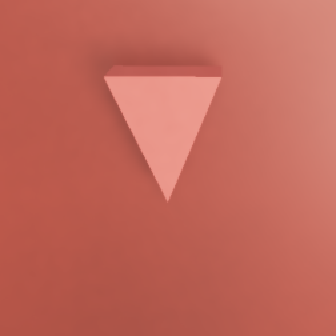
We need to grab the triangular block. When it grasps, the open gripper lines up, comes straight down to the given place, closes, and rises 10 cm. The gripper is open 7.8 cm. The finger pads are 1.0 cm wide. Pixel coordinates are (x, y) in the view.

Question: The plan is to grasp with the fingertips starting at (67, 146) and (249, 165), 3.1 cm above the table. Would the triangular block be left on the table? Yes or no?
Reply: Yes
